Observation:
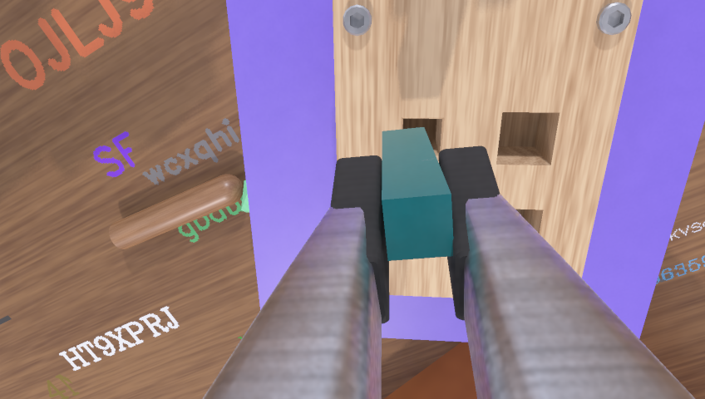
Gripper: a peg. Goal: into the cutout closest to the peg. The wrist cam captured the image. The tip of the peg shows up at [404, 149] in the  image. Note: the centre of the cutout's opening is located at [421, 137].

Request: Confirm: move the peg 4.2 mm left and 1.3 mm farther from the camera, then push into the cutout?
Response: Not yet. That move goes the wrong way. Tilt the peg's back end 2 degrees left and 3 degrees farther from the camera, pivoting on its tip. Twist it 6 degrees clockwise, as seen from its back end. Move the peg 4.2 mm right and 1.3 mm farther from the camera. Then guide it straight in.
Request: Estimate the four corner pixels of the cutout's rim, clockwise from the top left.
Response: [403, 118], [442, 119], [439, 156], [401, 155]
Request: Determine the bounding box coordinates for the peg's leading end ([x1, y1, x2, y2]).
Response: [382, 126, 426, 170]
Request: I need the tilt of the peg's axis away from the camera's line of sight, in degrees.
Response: 15
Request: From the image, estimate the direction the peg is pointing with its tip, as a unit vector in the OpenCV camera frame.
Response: [0.06, -0.34, 0.94]
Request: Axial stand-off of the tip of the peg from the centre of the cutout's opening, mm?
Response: 11.5 mm
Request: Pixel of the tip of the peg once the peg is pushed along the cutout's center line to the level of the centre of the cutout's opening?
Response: [404, 134]
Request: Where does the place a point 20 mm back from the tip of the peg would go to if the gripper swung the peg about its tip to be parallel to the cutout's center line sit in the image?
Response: [406, 183]
